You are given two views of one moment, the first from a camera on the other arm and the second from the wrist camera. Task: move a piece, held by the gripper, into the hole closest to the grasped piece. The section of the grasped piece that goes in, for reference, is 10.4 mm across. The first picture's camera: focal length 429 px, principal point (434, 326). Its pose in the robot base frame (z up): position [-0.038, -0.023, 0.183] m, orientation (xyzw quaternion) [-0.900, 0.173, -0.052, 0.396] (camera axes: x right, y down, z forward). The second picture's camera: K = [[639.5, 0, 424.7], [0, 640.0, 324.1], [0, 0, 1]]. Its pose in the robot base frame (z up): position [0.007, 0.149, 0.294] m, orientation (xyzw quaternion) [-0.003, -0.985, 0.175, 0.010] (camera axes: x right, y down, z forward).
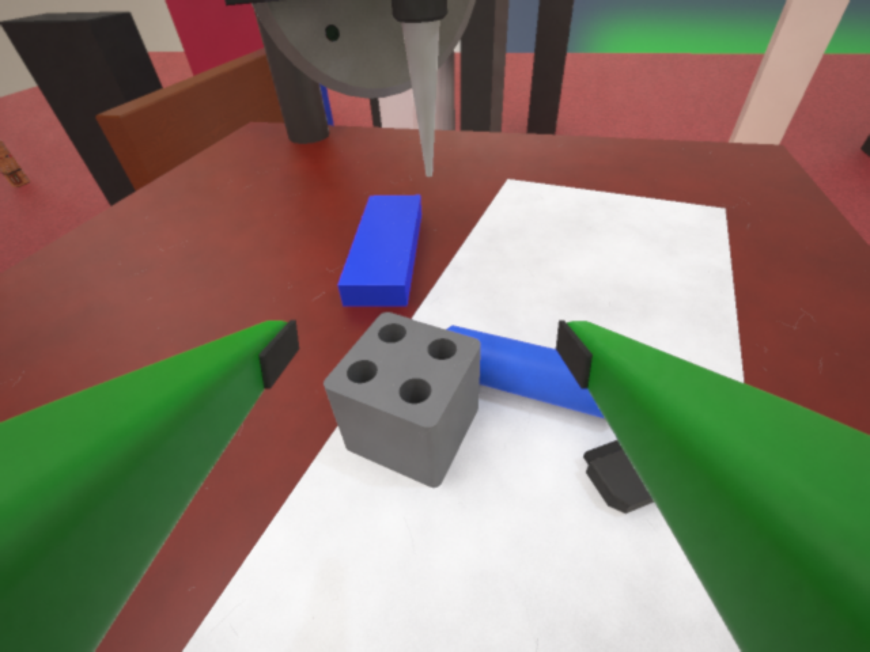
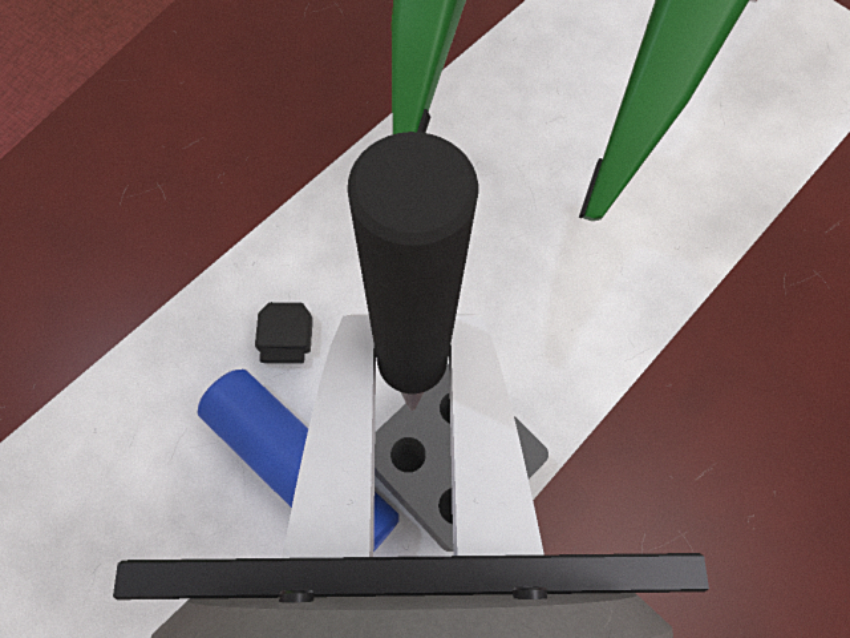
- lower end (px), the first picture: (429, 175)
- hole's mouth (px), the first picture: (442, 348)
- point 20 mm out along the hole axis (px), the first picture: (440, 317)
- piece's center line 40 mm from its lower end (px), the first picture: (421, 33)
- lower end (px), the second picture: (412, 407)
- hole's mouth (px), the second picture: (408, 454)
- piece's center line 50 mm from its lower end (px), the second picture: (412, 351)
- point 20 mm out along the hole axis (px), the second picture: (407, 446)
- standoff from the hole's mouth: 84.7 mm
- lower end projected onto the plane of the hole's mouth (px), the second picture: (412, 454)
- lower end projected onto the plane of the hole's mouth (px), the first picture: (438, 349)
